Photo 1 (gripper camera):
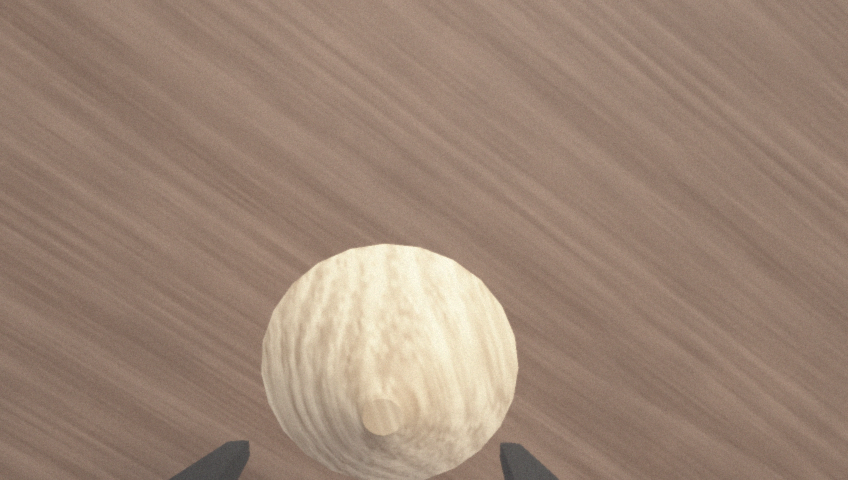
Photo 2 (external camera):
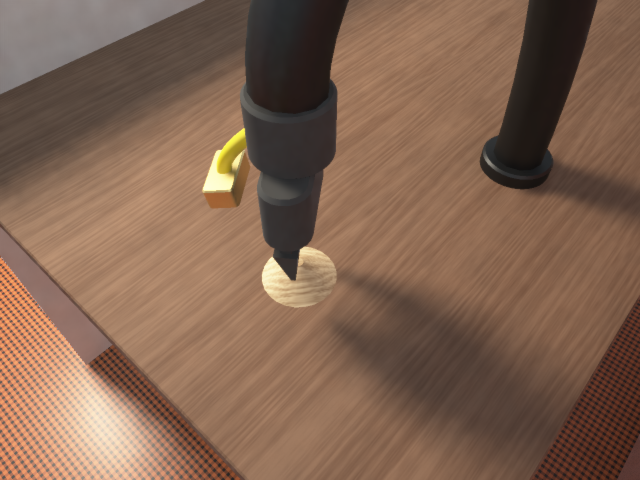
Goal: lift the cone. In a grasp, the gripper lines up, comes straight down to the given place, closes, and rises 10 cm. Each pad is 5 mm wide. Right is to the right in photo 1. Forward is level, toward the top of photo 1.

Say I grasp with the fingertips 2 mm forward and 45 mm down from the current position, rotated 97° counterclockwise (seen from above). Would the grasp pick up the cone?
No.
